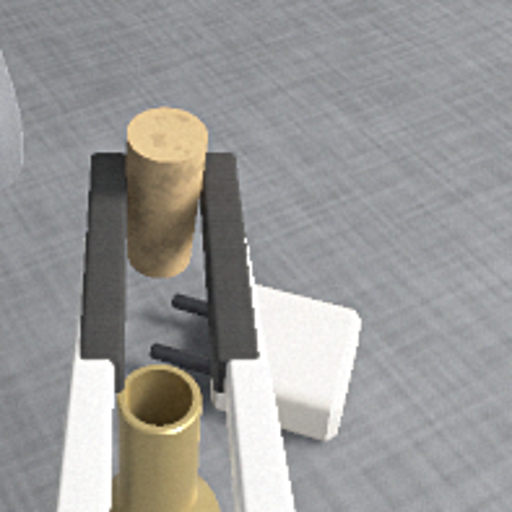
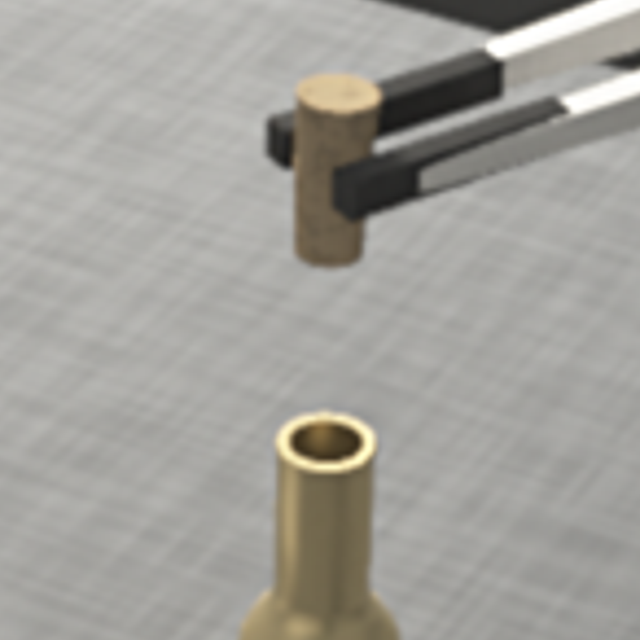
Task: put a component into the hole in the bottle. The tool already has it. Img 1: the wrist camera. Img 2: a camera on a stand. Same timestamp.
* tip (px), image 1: (158, 253)
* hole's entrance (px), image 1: (159, 396)
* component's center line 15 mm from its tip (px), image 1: (163, 189)
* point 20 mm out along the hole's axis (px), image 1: (160, 322)
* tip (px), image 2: (328, 252)
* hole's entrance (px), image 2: (326, 441)
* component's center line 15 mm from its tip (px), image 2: (333, 163)
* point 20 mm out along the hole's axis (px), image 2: (329, 334)
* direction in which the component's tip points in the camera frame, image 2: [-0.08, 0.87, 0.48]
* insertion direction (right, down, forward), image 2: [-0.06, 0.84, 0.54]
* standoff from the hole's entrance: 35 mm
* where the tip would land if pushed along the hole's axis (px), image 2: (322, 445)
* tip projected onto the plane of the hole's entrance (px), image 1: (156, 392)

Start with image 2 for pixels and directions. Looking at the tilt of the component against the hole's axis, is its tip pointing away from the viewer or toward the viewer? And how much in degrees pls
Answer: 4° toward

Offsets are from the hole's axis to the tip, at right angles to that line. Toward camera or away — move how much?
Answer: 1 mm away from the camera.

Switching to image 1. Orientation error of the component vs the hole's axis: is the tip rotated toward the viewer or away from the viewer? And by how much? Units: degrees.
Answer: 3° away

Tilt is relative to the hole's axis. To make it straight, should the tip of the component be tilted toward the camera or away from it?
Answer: The tip should be tilted 3° toward the camera.
